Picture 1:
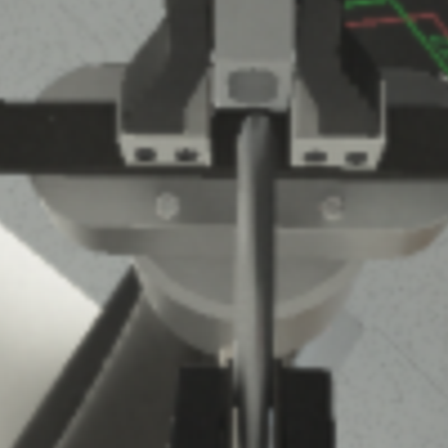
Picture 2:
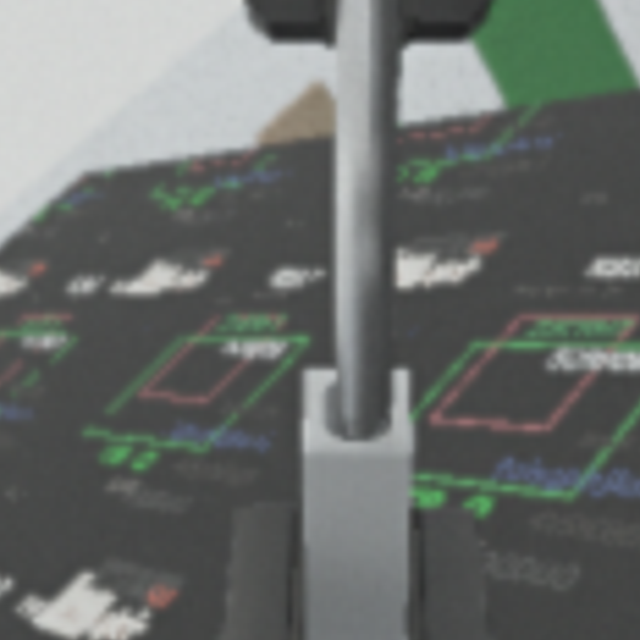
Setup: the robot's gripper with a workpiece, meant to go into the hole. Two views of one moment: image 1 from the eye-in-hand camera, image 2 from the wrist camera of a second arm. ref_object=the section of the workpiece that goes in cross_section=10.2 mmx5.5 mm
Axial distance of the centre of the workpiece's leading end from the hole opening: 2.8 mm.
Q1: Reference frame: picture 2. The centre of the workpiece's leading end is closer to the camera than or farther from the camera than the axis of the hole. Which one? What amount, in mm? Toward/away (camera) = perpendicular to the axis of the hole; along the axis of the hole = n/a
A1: 6.3 mm closer
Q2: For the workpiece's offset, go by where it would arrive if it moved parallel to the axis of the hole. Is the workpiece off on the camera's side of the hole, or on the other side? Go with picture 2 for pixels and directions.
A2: the camera's side
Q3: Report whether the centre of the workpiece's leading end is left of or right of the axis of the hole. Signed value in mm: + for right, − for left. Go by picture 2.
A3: 0.8
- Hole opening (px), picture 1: (252, 86)
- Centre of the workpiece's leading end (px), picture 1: (257, 123)
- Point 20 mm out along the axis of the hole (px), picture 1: (250, 223)
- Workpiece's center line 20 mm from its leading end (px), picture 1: (255, 256)
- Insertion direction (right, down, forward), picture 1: [0.02, -0.97, 0.25]
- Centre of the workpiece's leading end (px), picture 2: (365, 421)
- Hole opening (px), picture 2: (357, 408)
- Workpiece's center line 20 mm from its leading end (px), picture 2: (366, 238)
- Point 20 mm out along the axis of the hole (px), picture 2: (357, 233)
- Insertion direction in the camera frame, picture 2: [0.00, 0.82, 0.57]
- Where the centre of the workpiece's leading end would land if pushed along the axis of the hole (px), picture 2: (365, 444)
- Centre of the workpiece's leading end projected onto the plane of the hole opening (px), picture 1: (257, 105)
